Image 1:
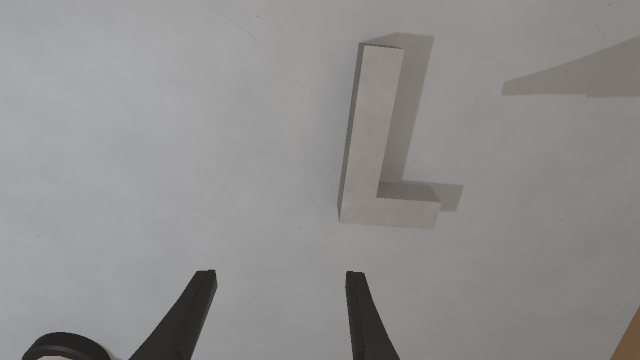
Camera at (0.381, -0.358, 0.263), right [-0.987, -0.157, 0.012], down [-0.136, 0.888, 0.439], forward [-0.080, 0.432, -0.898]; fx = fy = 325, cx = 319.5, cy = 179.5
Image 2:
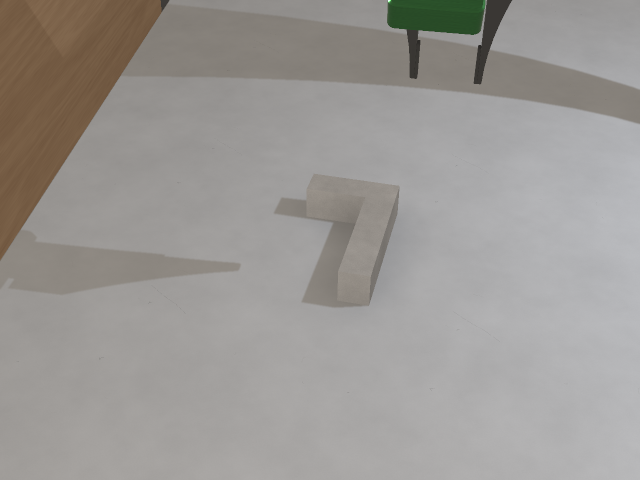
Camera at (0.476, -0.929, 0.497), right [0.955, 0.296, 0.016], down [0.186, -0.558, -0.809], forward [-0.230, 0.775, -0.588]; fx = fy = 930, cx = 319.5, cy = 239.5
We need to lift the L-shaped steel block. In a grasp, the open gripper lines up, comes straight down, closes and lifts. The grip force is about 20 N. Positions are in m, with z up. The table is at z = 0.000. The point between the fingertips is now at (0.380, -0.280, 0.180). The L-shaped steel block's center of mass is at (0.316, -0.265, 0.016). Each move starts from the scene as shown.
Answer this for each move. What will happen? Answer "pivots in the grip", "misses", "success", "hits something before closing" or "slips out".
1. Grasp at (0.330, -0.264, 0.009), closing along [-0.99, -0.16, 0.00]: success
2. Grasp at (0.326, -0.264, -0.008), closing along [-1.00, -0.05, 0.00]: hits something before closing
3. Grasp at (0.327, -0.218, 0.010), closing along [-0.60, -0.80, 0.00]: hits something before closing
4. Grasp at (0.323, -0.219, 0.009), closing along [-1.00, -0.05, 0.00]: hits something before closing
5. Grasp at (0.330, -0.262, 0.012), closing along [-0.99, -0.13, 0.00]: success
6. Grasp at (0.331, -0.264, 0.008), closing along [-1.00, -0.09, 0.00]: success
